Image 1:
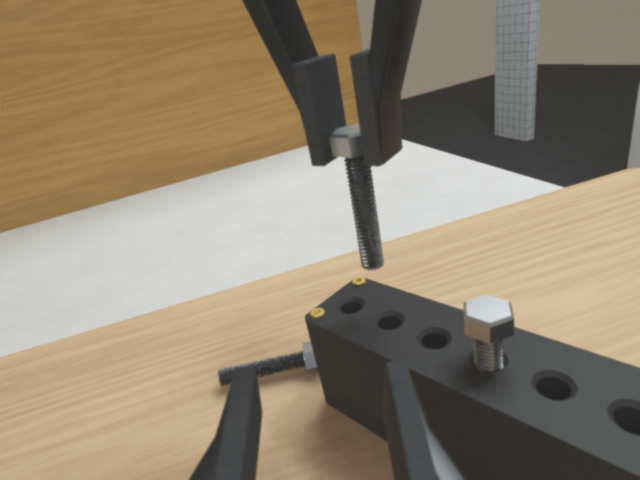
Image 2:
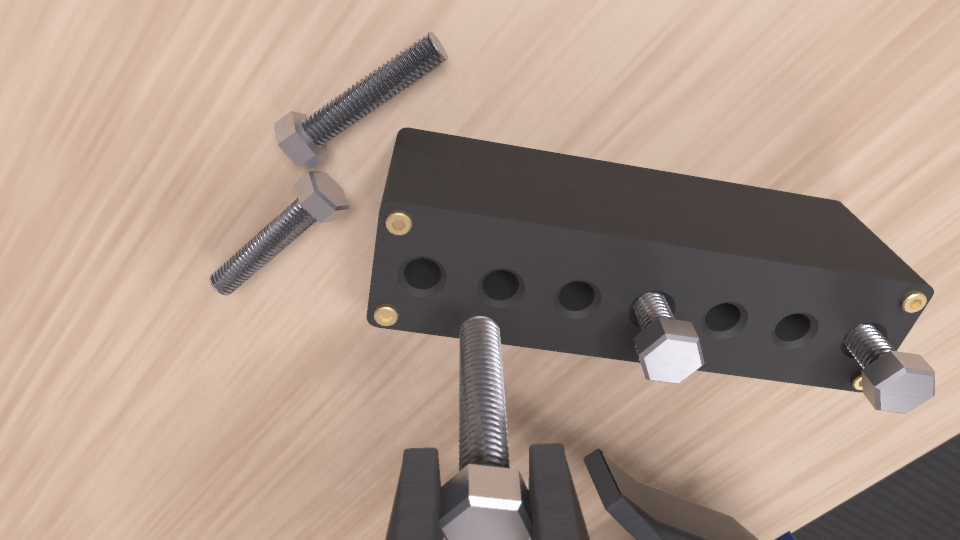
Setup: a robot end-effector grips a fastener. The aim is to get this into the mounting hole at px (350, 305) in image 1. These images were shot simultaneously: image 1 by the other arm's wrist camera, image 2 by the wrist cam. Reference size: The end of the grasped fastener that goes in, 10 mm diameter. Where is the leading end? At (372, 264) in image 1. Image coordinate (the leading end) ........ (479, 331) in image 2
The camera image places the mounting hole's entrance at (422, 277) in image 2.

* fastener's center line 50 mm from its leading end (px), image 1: (355, 148)
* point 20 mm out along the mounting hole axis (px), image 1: (344, 268)
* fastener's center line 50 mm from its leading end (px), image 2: (485, 498)
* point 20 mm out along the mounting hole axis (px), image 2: (418, 320)
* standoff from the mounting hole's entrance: 2.46 cm
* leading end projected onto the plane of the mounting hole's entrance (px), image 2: (477, 276)
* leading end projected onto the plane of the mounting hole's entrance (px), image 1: (380, 311)
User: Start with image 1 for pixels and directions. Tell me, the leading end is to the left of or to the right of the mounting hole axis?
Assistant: right
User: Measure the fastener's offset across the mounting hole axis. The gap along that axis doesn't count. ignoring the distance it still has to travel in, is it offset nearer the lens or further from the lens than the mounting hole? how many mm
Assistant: nearer the lens, 8.8 mm
